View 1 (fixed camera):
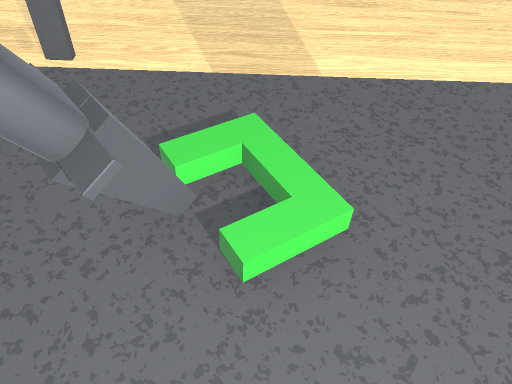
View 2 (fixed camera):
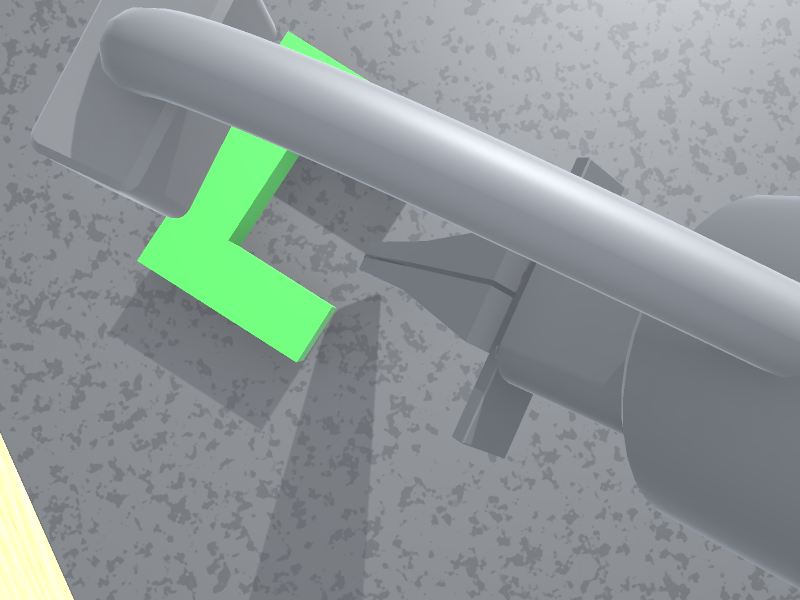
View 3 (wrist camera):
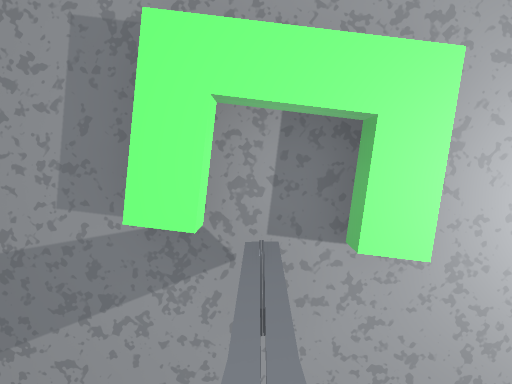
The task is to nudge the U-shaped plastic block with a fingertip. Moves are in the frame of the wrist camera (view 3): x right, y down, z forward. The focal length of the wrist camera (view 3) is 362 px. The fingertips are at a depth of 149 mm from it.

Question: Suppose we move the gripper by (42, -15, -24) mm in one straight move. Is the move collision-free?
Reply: Yes.
